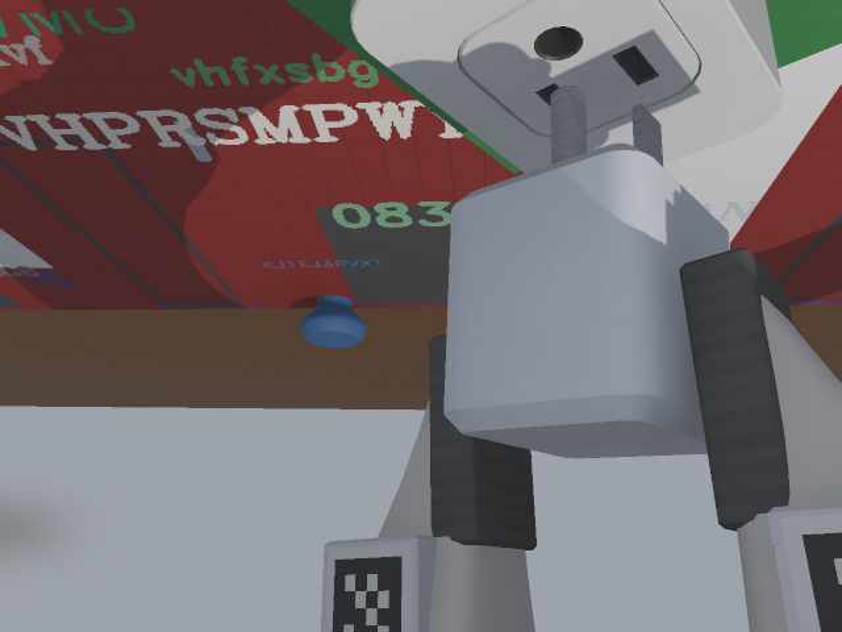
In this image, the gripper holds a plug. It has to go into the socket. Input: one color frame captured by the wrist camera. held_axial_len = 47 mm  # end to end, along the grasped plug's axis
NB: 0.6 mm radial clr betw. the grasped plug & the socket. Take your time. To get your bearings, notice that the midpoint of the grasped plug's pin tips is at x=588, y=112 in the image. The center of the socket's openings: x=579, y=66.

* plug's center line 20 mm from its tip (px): x=592, y=241
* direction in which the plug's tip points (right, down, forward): [0.05, -0.95, 0.30]
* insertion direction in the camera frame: [0.03, -0.93, 0.35]
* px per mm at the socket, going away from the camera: 4.6
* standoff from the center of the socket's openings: 7 mm
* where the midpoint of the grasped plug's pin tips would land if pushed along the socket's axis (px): x=586, y=73
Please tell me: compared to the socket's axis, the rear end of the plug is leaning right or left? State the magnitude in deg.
2 degrees left
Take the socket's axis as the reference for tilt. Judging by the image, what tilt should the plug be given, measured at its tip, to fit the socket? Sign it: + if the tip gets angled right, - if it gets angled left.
-2°
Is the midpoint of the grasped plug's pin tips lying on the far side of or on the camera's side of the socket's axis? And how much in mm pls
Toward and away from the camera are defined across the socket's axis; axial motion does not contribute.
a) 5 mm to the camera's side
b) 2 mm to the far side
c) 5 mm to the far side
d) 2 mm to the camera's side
b
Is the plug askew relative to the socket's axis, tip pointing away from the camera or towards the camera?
towards
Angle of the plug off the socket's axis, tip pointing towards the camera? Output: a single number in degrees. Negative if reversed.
3
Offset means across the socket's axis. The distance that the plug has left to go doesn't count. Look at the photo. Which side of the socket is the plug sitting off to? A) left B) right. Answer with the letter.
B
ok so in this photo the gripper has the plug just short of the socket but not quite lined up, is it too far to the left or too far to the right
too far to the right
